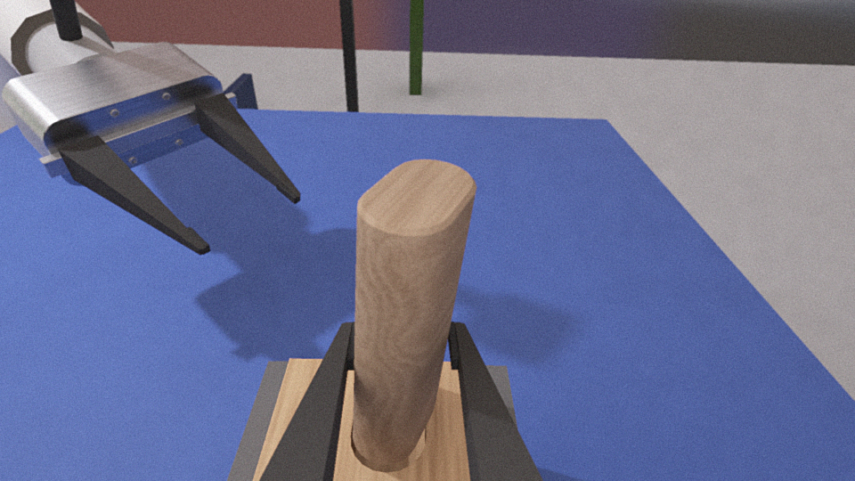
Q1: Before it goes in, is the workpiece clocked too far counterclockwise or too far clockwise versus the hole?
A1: clockwise
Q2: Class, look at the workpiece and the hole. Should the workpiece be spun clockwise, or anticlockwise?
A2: anticlockwise
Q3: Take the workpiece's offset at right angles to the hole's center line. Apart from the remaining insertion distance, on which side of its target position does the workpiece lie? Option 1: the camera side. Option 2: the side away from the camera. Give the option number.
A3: 1
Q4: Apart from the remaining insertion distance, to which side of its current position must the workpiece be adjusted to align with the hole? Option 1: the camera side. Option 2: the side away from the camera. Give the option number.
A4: 2
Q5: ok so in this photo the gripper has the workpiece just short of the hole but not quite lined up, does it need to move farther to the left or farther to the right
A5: farther to the left
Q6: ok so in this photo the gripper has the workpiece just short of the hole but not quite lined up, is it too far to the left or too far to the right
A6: too far to the right
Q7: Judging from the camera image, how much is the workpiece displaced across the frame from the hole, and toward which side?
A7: 2 mm toward the right
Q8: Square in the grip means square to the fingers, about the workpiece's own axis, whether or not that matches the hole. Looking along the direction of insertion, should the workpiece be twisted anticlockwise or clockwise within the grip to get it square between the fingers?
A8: anticlockwise
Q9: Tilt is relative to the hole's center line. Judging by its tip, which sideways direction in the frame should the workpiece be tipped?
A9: Right
